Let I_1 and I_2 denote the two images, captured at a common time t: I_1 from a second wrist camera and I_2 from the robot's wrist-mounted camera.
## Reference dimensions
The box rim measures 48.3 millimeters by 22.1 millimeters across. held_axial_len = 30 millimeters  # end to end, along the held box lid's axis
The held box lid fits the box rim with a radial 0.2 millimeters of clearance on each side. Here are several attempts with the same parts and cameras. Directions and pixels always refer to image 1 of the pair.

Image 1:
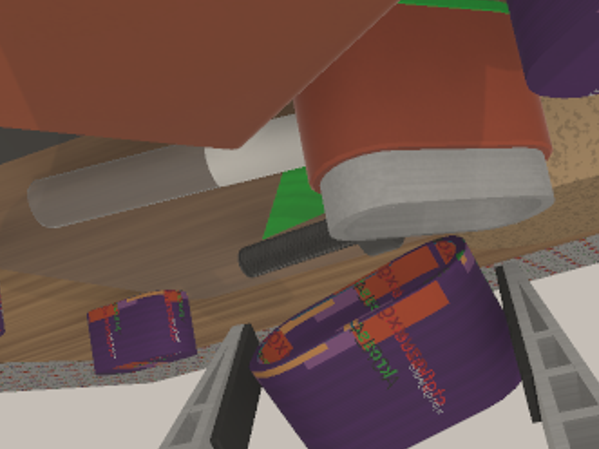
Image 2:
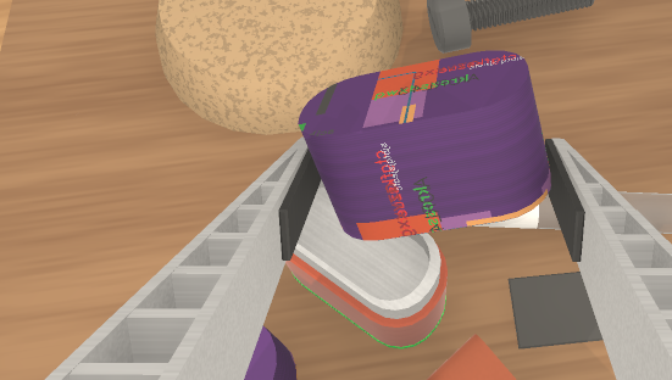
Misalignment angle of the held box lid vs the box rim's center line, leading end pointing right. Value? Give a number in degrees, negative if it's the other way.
-18.3
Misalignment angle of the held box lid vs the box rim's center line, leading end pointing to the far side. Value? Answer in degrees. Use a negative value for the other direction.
-29.1
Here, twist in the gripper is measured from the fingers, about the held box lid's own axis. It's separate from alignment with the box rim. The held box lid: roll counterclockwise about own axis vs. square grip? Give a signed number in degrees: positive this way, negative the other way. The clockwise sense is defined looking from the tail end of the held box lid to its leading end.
-4.2
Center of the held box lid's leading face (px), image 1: [353, 301]

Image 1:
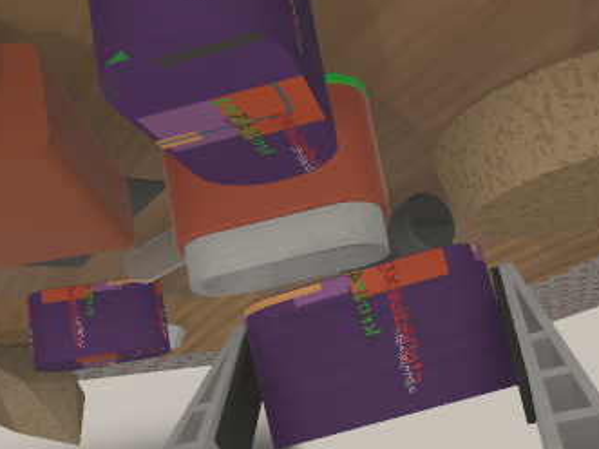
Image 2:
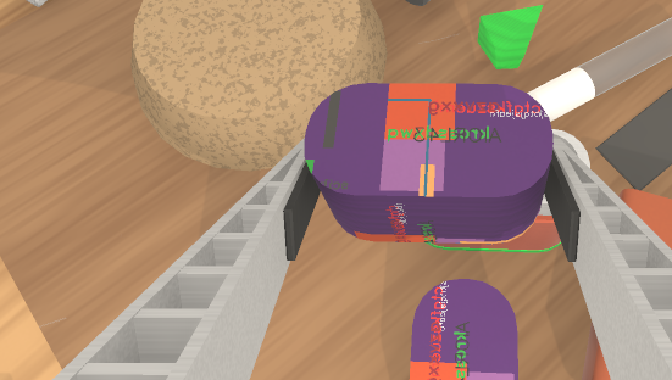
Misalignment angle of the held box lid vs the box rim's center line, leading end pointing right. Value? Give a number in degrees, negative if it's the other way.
-3.8
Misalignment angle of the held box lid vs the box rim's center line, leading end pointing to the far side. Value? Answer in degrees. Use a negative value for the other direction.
-1.0
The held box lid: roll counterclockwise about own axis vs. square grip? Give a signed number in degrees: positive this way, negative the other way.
-2.1
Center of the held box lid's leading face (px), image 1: [361, 282]

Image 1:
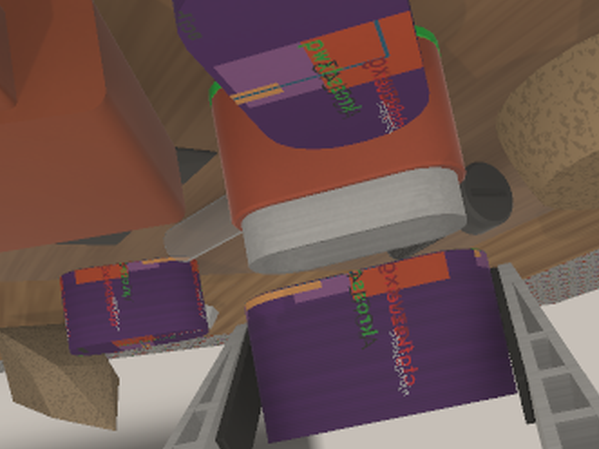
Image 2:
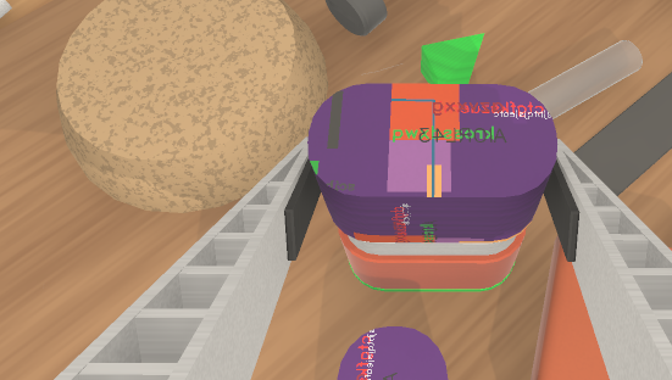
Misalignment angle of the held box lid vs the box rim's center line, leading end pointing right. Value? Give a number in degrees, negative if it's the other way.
0.0
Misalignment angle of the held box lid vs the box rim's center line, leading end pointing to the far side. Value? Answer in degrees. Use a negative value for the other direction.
0.0
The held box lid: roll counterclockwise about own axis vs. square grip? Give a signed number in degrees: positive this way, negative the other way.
0.0
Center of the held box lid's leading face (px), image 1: [365, 281]

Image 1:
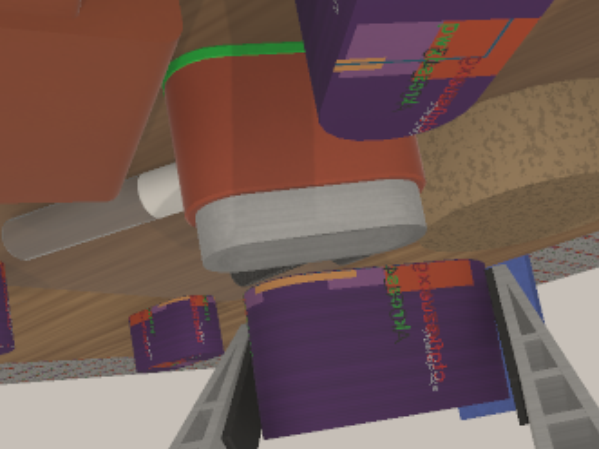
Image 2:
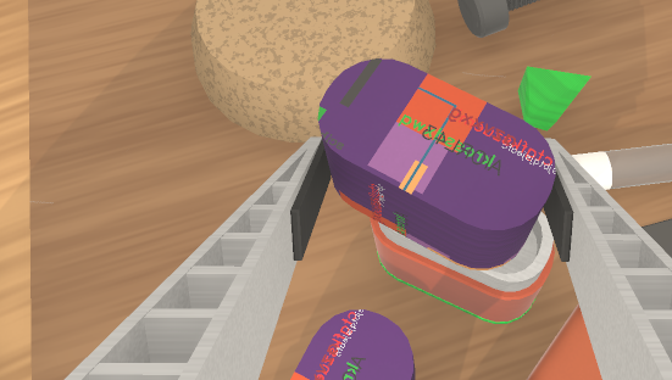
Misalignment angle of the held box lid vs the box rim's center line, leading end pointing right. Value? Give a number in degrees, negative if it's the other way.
1.9
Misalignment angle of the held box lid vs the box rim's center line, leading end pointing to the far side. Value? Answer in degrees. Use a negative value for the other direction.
0.0
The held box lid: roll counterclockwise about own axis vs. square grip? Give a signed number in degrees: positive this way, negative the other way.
-28.3
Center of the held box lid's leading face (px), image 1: [367, 281]

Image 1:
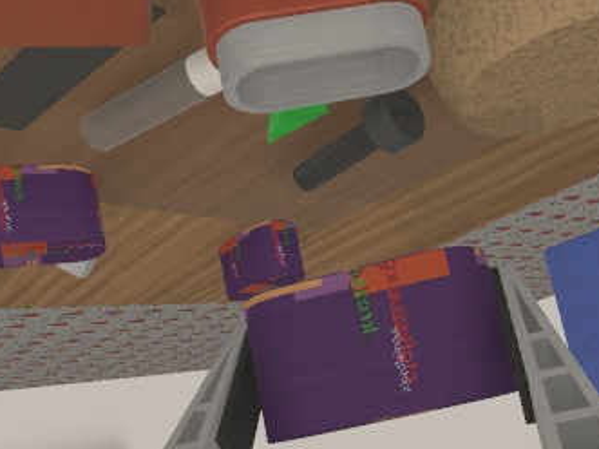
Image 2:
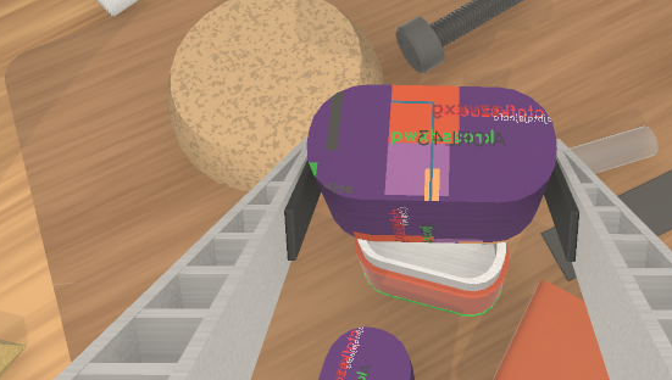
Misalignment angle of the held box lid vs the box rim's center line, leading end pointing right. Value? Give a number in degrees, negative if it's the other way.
0.4
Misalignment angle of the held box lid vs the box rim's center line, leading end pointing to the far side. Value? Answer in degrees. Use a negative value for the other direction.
0.4
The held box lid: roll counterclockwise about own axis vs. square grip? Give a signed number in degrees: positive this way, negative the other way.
-1.3
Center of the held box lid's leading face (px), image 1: [364, 281]
